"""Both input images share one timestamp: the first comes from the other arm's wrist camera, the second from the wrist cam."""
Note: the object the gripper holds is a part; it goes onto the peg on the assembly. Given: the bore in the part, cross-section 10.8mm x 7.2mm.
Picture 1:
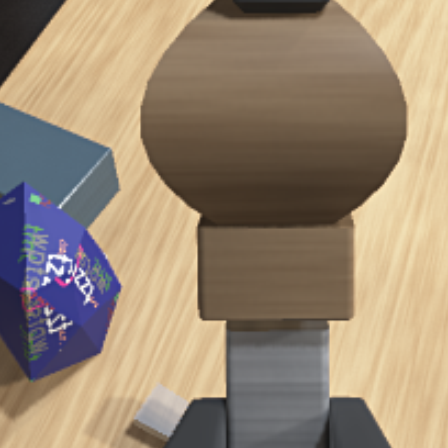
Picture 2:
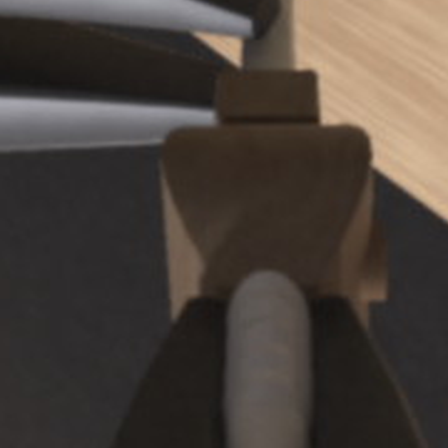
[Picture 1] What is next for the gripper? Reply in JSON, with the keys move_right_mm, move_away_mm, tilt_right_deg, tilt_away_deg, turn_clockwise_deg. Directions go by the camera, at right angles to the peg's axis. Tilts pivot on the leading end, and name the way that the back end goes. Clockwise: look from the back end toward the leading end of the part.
{"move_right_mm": 0.0, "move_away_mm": 0.0, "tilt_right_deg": 0, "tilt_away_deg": 0, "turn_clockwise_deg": 0}
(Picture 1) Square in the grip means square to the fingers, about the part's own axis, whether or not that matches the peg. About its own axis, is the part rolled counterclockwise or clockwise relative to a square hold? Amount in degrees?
0°
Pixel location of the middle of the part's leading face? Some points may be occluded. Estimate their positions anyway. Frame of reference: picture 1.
x=277, y=300
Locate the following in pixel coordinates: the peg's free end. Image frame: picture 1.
x=277, y=317
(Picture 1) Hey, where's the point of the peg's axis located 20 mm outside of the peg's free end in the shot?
x=275, y=128
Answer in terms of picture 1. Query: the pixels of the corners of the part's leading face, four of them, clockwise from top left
x=207, y=281, x=347, y=280, x=355, y=321, x=197, y=322
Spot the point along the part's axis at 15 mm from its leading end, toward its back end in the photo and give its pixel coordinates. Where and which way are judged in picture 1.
x=275, y=158
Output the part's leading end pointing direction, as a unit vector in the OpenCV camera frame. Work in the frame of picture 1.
[0.01, 1.00, 0.09]
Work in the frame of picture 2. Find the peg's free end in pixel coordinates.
x=268, y=113
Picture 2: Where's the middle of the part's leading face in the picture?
x=268, y=122
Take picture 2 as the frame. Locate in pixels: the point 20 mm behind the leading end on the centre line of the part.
x=268, y=240
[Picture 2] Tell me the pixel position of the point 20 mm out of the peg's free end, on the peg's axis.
x=268, y=227
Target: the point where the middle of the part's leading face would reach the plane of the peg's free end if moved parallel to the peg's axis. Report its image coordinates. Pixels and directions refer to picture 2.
x=268, y=113
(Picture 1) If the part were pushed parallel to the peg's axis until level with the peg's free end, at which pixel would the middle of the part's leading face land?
x=277, y=317
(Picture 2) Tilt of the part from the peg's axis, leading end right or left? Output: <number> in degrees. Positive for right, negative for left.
0
